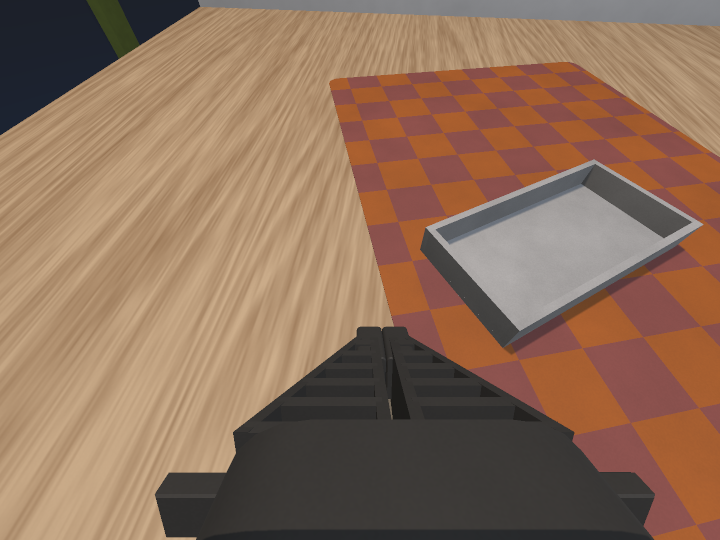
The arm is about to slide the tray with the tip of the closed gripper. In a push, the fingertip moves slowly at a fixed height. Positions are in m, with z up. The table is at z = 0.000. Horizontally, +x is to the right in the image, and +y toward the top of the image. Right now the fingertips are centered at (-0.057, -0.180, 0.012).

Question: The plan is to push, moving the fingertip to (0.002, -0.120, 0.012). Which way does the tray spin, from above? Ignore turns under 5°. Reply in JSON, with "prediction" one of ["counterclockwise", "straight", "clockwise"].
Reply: {"prediction": "clockwise"}

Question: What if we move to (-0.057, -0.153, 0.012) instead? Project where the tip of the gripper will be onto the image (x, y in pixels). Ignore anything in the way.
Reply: (379, 294)

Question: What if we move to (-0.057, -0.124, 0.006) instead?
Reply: (376, 257)

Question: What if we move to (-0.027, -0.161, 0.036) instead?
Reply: (452, 281)
